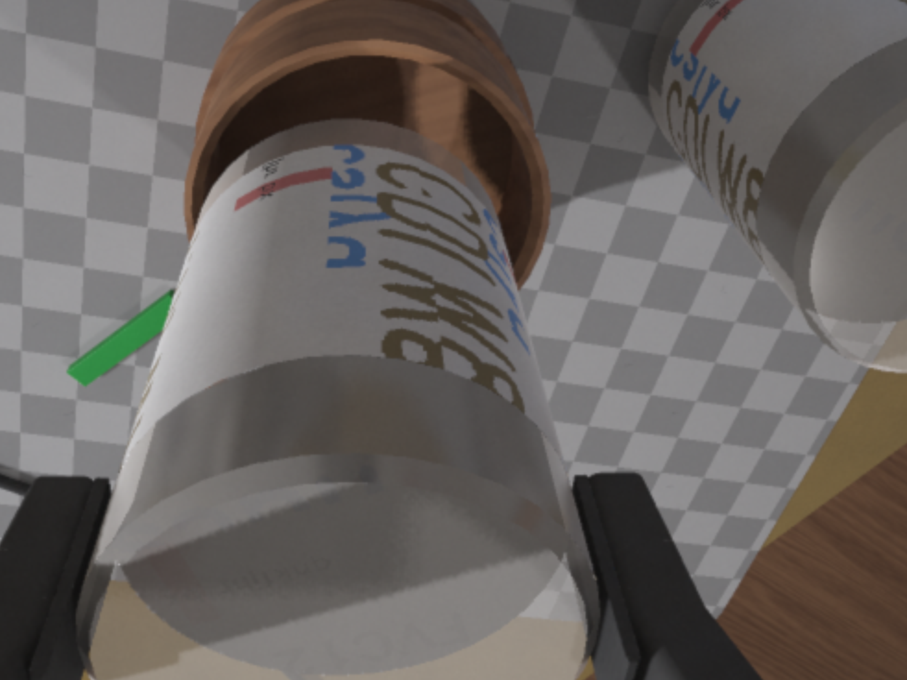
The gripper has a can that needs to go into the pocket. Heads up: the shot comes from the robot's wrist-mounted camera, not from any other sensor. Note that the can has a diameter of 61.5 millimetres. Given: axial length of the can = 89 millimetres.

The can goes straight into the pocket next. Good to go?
No. Shift the can 4.2 mm right and 5.9 mm toward the camera. Then guide it straight in.
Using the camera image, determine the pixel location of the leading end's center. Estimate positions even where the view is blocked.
x=350, y=255
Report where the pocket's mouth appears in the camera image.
x=370, y=218
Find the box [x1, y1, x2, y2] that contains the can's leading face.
[206, 125, 490, 365]
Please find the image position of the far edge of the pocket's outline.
x=372, y=350
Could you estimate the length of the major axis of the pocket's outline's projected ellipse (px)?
332 px
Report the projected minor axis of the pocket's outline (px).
290 px
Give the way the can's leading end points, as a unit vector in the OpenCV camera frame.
[-0.07, -0.52, 0.85]
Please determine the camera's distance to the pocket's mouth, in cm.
18.2 cm
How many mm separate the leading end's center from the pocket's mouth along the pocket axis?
4.8 mm
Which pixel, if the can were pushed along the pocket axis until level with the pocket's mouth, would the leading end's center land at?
x=350, y=243
